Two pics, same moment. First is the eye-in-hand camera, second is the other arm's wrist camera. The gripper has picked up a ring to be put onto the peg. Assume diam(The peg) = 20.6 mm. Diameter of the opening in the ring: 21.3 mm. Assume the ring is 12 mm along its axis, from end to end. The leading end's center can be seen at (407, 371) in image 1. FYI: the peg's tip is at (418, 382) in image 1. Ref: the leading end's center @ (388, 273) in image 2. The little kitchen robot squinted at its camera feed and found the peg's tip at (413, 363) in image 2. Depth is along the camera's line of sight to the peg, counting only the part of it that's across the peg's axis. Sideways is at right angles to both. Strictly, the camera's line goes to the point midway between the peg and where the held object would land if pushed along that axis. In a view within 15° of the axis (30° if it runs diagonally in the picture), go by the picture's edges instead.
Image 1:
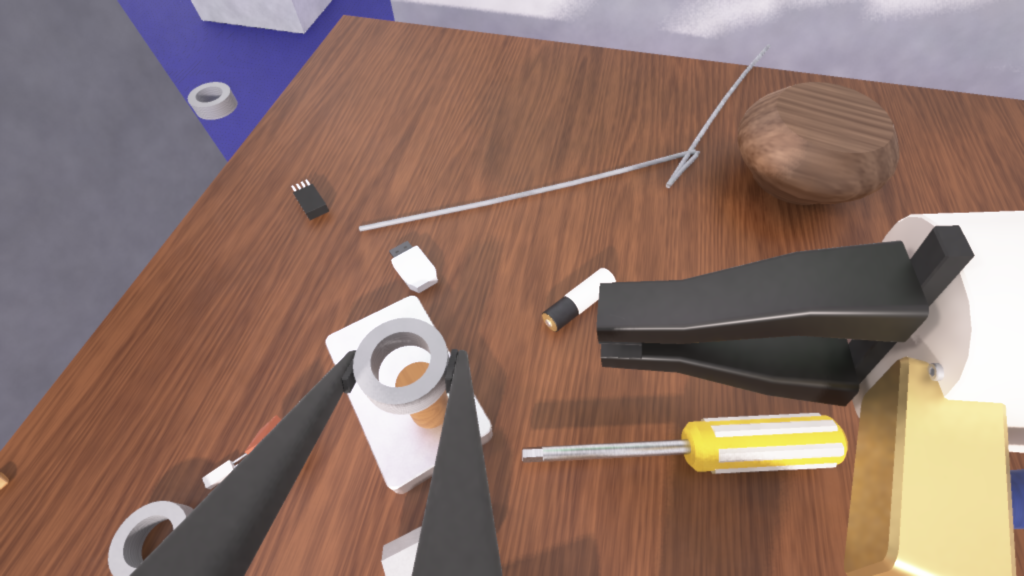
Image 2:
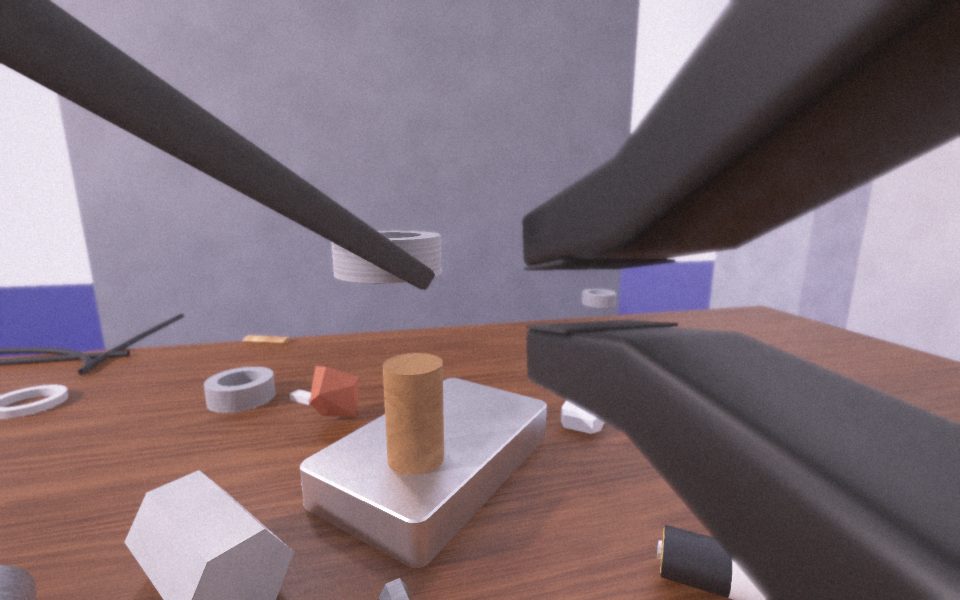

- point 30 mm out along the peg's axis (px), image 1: (405, 355)
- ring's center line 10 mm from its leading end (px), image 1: (401, 361)
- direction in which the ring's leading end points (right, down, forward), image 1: [0.00, 0.53, 0.85]
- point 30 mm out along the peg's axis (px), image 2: (410, 278)
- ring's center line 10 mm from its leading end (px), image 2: (387, 242)
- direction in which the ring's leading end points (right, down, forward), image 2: [0.00, 0.98, 0.22]
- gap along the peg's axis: 32.5 mm
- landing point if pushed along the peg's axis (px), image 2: (393, 369)
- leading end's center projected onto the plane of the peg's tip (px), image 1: (421, 399)
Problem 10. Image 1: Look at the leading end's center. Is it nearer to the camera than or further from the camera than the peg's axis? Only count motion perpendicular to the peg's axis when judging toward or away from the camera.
nearer
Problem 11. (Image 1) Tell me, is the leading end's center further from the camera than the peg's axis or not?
no
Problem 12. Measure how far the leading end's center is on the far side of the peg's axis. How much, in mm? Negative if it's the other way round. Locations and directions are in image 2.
-4.3
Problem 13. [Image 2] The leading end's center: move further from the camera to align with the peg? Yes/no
yes
